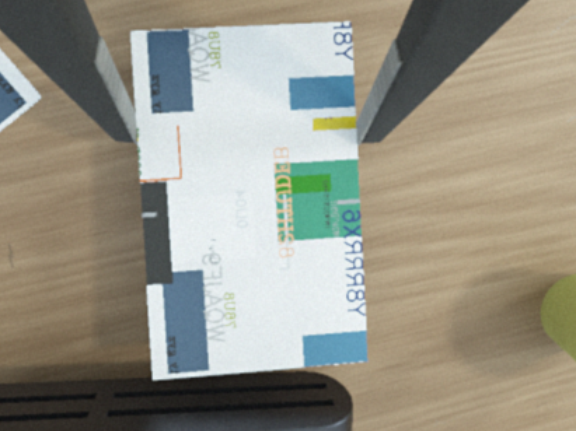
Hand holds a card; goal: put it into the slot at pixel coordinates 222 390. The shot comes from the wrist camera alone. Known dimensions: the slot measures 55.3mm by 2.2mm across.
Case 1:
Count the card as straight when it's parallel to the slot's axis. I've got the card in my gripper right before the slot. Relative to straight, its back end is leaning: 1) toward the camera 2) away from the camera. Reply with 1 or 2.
2

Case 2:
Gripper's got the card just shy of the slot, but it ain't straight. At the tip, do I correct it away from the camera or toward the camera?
Away

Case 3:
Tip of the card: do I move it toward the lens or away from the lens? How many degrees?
Away from the lens, 4°

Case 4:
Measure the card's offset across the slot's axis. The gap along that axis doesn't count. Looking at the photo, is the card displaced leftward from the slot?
No

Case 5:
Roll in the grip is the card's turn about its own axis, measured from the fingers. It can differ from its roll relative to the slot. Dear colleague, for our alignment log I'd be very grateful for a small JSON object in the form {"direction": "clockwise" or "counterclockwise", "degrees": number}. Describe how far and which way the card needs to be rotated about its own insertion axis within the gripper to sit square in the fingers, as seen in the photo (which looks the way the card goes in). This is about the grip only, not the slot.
{"direction": "clockwise", "degrees": 3}

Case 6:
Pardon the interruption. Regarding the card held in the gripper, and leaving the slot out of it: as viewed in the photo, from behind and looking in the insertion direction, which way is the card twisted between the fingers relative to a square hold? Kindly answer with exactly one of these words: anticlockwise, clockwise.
anticlockwise

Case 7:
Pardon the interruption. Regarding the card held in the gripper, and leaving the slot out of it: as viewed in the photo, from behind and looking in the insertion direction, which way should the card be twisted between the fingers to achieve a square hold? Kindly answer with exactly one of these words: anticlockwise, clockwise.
clockwise

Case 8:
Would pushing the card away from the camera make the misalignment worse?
No

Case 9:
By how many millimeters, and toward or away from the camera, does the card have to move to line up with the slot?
2.6 mm away from the camera.

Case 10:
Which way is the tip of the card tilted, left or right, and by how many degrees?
Right, 4 degrees

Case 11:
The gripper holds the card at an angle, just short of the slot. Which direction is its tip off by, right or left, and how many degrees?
Right, 4 degrees

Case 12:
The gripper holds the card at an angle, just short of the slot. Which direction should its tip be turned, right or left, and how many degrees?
Left, 4 degrees

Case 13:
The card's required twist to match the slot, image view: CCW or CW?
CCW

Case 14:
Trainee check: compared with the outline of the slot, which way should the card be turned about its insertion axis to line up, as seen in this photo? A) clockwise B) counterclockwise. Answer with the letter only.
B

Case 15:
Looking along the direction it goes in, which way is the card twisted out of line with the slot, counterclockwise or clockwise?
It's twisted 2° clockwise out of line.
